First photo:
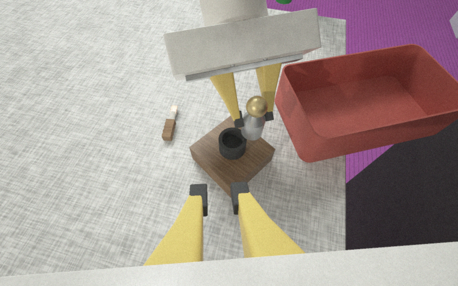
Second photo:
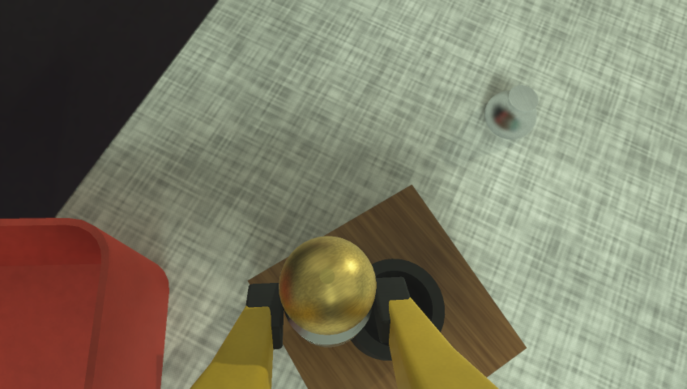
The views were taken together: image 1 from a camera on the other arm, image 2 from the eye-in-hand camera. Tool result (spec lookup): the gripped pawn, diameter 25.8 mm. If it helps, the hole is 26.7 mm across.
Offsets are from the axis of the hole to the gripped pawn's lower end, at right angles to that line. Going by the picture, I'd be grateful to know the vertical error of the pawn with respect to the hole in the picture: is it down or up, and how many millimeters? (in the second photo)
Down, 1 mm

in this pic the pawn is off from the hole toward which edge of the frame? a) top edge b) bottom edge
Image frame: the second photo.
b

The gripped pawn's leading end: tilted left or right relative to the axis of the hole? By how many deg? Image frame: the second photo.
Right, 2 degrees

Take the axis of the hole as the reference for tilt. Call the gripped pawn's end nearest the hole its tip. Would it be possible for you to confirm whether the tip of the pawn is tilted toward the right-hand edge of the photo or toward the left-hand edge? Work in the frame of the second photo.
It is tilted toward the right-hand edge.
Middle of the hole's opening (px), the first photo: [232, 139]
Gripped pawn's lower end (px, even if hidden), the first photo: [251, 131]
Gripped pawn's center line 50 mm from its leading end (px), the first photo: [257, 105]
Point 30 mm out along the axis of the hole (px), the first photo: [233, 125]
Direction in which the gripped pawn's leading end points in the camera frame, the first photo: [-0.03, 0.51, 0.86]
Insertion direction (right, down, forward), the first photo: [0.00, 0.51, 0.86]
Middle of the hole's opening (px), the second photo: [395, 307]
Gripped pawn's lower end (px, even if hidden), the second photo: [328, 307]
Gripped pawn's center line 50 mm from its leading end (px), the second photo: [327, 283]
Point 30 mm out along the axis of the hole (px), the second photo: [412, 296]
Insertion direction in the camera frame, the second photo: [-0.06, 0.33, 0.94]
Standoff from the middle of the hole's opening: 8 mm
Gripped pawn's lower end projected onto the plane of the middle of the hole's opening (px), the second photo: [328, 309]
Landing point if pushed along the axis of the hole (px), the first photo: [251, 135]
